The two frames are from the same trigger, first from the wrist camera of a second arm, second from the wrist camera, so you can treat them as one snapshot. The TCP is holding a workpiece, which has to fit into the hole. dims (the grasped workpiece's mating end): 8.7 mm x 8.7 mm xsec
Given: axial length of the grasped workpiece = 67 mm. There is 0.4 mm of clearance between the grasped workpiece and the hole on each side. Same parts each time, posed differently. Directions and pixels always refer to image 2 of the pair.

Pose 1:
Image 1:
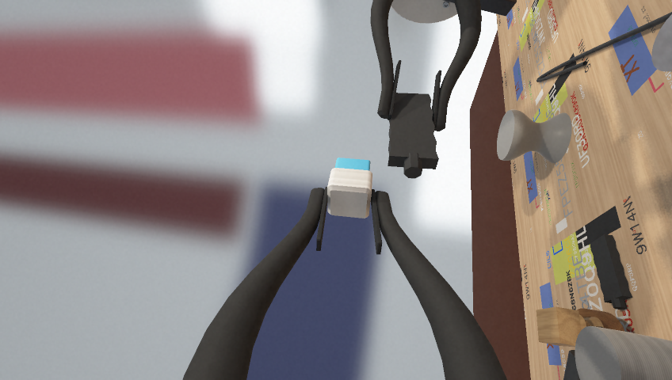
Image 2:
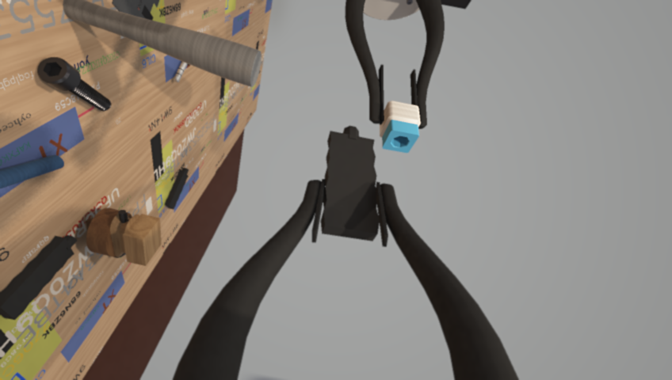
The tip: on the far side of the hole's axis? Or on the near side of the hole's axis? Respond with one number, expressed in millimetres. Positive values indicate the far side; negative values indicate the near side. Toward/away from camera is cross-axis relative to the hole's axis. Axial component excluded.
-11.5

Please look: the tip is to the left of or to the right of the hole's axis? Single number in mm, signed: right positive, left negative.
-28.4

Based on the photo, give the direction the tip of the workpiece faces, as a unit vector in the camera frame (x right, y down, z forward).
[0.04, -0.78, 0.62]

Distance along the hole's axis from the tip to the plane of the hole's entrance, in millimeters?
0.7 mm

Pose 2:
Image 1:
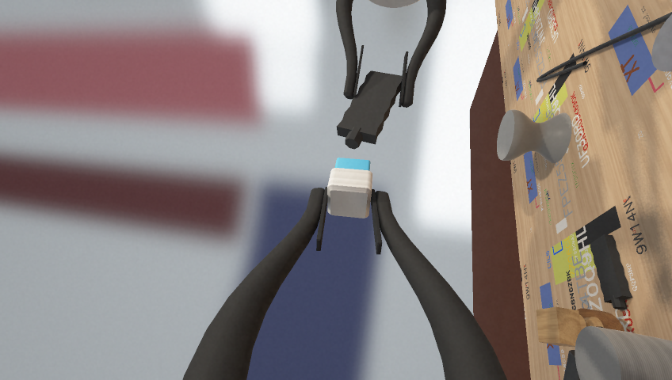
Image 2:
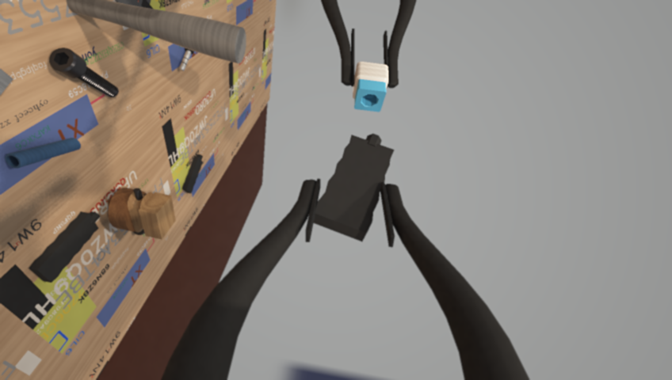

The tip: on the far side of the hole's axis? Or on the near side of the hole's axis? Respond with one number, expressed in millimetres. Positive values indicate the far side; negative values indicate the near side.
2.8

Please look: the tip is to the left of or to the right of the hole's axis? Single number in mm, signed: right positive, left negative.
2.7

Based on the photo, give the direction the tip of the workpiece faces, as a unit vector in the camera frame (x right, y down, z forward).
[0.31, -0.67, 0.67]

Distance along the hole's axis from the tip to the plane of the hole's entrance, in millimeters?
28.6 mm

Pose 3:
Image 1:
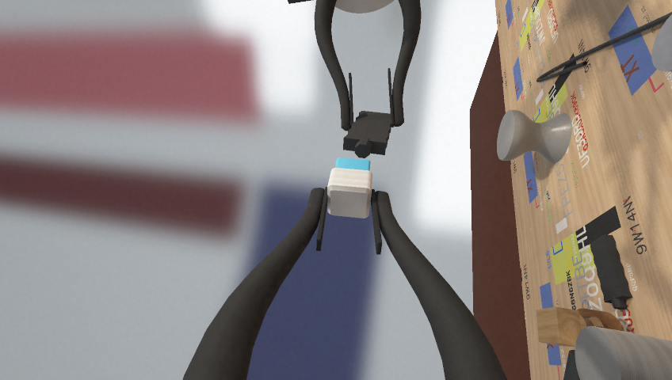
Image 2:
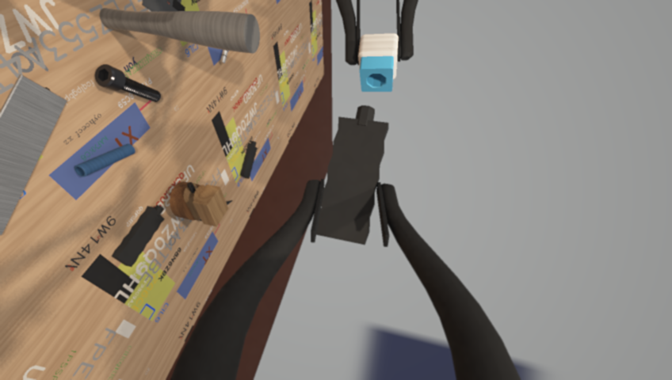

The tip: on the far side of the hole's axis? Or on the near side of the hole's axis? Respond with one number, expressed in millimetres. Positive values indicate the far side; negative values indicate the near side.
0.1

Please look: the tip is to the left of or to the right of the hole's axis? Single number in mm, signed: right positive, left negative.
-3.7

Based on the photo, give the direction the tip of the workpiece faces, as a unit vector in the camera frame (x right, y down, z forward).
[0.20, -0.97, 0.15]

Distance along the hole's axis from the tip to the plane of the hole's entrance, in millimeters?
18.6 mm
